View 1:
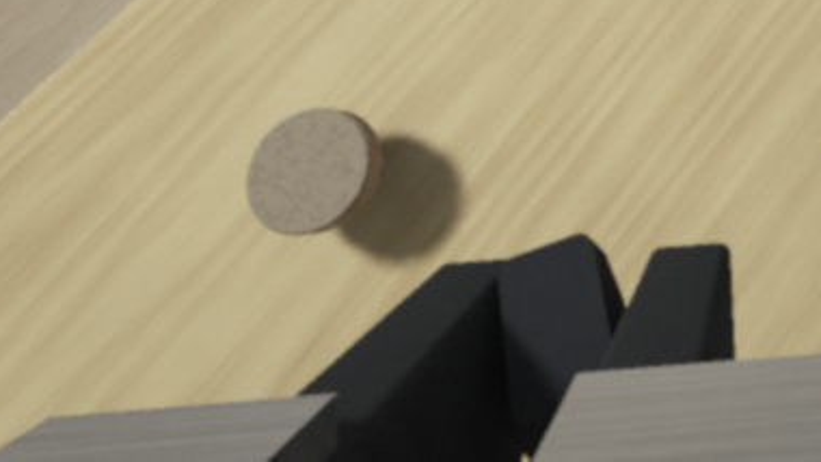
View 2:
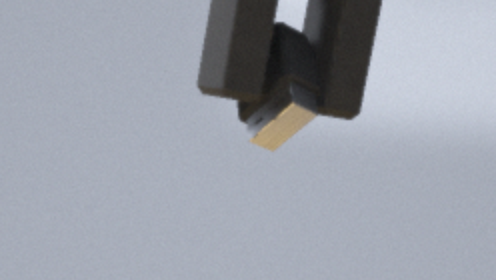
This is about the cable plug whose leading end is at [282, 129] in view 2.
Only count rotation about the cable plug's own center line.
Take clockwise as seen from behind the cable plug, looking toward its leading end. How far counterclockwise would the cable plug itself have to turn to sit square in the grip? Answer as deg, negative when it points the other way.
-18

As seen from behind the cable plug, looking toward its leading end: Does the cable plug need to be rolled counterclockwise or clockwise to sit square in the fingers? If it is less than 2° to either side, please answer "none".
clockwise

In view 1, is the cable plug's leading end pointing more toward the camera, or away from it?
away

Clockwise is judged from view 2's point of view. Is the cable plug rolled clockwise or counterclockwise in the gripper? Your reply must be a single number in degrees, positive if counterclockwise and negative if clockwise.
-18

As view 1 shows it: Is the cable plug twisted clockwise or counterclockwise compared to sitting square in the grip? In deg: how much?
counterclockwise, 18°
